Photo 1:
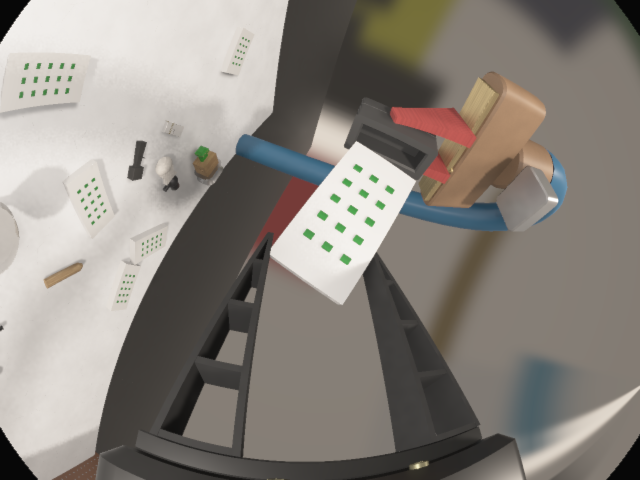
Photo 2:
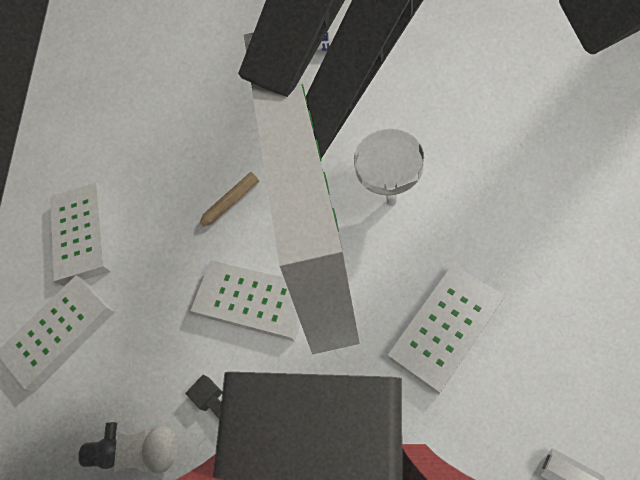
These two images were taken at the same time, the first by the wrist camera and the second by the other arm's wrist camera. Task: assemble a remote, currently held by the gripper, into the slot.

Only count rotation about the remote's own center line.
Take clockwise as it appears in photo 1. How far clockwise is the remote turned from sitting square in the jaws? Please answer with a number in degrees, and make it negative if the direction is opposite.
-7
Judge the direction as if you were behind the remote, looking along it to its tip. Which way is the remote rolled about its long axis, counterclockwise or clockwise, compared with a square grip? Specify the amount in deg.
counterclockwise, 7°
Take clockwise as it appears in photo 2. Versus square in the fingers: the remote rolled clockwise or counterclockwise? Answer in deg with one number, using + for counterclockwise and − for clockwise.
-7
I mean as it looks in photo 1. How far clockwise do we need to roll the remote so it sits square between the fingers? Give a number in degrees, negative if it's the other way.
7
